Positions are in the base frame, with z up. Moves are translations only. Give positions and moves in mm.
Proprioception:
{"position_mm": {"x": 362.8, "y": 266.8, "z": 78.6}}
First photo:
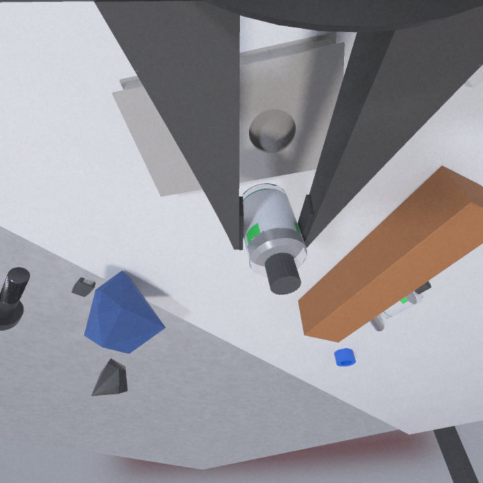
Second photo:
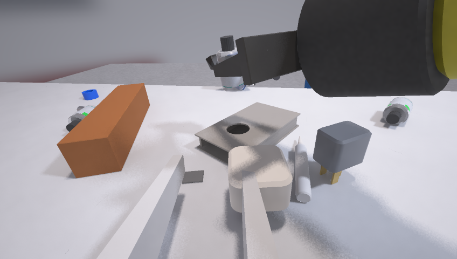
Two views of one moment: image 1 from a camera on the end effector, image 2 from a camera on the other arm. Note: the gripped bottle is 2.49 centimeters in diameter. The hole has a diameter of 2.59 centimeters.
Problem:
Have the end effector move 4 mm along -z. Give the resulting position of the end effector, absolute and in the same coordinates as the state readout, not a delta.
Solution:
{"x": 362.8, "y": 266.8, "z": 74.6}
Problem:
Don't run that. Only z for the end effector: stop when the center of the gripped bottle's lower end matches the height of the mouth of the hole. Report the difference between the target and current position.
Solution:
{"x": 0.0, "y": 0.0, "z": -40.5}
